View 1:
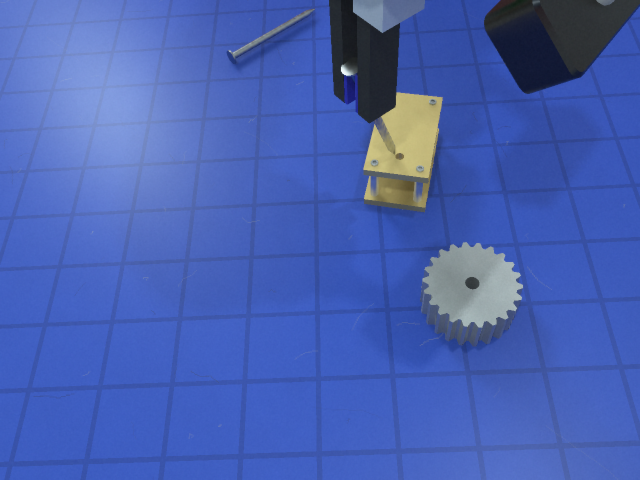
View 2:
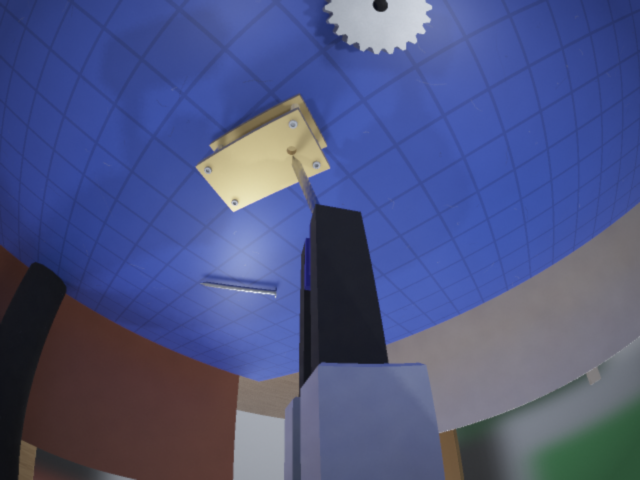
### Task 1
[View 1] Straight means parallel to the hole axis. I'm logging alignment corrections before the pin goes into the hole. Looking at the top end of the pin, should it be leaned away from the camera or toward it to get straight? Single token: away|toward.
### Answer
away
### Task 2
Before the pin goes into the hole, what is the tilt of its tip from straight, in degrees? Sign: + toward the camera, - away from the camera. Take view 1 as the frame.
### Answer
-9.2°
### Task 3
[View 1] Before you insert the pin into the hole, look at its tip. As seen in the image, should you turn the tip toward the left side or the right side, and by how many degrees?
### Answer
The left side, 16.2 degrees
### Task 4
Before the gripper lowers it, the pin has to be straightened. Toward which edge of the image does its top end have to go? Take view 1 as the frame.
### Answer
Right
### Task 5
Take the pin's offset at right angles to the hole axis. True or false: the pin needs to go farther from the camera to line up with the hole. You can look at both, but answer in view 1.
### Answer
False
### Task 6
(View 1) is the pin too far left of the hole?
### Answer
yes
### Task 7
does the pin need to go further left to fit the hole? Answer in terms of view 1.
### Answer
no
